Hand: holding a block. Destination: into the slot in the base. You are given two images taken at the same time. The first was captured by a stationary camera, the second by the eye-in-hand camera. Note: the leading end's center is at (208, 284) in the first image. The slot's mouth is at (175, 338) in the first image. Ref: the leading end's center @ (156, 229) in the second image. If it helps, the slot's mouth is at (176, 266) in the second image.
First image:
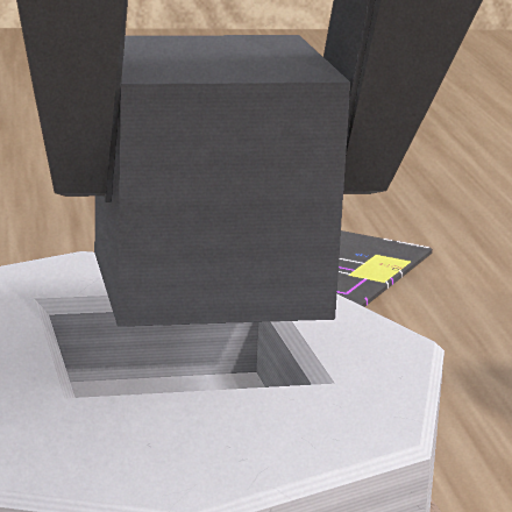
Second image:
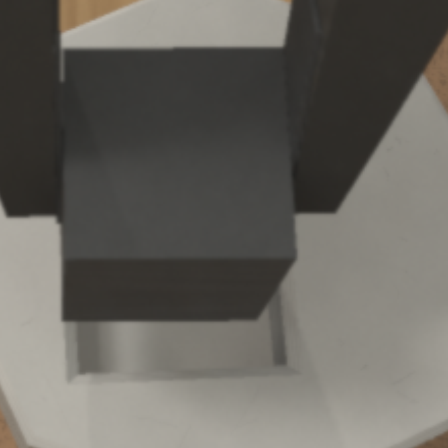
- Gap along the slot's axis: 9 mm
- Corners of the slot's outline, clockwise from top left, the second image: (68, 173), (269, 165), (289, 362), (78, 371)
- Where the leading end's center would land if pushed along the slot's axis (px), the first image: (206, 346)
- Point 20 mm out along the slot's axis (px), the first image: (179, 195)
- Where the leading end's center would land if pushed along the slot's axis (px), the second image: (151, 247)
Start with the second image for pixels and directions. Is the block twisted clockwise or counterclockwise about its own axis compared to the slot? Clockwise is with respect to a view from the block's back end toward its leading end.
Clockwise
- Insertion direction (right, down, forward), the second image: [0.00, 0.30, 0.95]
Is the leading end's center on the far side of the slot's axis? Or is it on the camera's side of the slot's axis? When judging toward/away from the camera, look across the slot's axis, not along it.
Far side
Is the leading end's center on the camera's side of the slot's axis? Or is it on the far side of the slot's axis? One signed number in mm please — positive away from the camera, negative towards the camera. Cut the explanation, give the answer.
+2
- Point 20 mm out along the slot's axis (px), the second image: (191, 223)
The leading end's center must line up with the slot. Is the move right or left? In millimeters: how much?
Right, 4 mm
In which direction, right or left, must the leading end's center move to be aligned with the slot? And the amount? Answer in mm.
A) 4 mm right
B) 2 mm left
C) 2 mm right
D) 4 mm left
A
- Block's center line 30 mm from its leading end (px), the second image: (176, 150)
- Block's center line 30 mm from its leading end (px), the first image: (216, 58)
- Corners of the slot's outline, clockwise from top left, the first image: (48, 302), (260, 293), (317, 378), (77, 391)
